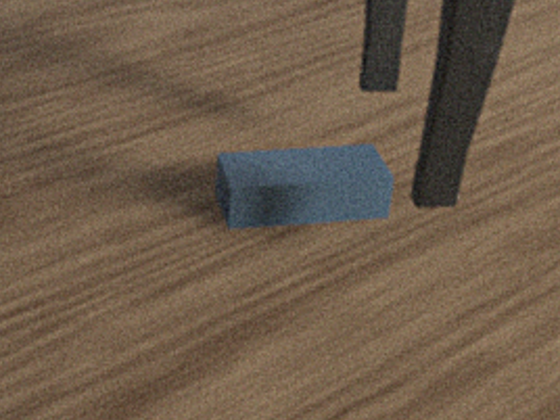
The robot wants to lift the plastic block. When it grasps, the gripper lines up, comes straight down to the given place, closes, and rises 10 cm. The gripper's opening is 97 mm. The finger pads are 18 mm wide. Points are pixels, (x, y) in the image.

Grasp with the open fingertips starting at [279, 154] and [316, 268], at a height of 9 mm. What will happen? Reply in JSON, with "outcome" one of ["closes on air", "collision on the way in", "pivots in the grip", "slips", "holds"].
{"outcome": "holds"}
